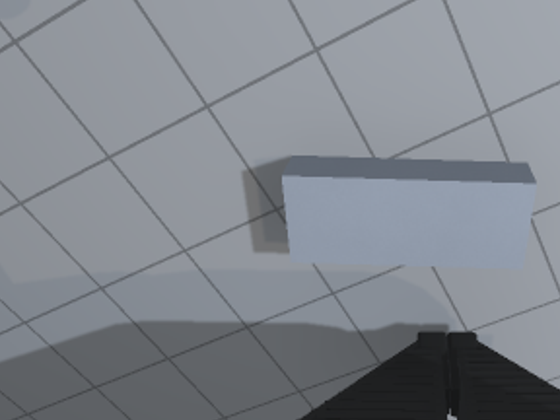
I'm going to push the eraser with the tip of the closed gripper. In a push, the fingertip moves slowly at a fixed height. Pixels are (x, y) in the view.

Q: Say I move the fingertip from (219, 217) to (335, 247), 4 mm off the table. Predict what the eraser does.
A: It slides, and turns counterclockwise by about 10° (seen from above).
